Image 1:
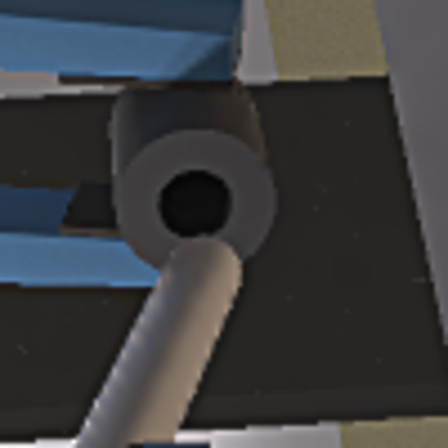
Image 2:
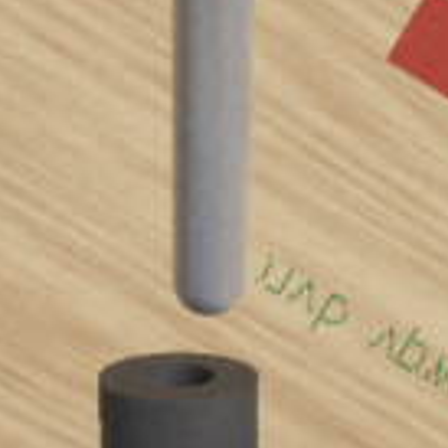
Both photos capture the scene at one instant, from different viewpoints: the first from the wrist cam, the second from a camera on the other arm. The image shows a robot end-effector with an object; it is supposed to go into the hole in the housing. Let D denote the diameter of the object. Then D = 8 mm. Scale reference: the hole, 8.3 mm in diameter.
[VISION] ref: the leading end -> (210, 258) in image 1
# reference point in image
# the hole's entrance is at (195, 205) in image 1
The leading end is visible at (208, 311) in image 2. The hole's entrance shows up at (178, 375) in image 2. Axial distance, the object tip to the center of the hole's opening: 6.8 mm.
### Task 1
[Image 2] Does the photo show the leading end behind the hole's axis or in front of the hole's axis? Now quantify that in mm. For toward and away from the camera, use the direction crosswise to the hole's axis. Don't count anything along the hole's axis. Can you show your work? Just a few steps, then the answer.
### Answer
Image 2: leading end at (208, 311), hole at (178, 375)
Image 1: leading end at (210, 258), hole at (195, 205)
Let g be the gap along the axis, d the offset away from image 2's camera, and s the offset to the right in image 2
s ≈ 3.3 mm
In image 2 it looks 6.9 mm out along the axis: 0.95 g + 0.3 d = 6.9
In image 1 it looks 0.7 mm across the axis (right is positive): 0.99 d - 0.17 s = 0.7
Solving: g = 6.9 mm, d = 1.3 mm
=> 1.3 mm behind
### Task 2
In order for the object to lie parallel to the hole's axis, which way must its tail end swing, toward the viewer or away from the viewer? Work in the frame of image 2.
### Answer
away
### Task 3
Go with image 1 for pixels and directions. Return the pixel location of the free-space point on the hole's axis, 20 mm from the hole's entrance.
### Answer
(207, 283)
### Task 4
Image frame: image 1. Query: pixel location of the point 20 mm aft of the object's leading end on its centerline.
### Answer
(171, 341)
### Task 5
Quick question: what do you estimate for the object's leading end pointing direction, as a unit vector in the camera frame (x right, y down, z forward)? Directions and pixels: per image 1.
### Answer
[0.26, -0.49, 0.83]
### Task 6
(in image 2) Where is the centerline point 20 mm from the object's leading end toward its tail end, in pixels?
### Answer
(211, 137)
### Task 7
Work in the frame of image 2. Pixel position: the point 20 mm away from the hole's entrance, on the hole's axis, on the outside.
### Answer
(177, 192)
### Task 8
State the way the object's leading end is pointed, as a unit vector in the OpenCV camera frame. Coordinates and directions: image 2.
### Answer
[0.00, 0.81, 0.59]
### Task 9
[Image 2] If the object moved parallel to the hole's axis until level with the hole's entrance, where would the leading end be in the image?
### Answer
(208, 371)
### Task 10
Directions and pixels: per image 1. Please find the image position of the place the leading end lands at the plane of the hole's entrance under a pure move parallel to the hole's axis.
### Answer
(206, 232)
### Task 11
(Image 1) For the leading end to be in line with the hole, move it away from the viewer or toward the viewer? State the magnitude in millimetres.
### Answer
3.5 mm toward
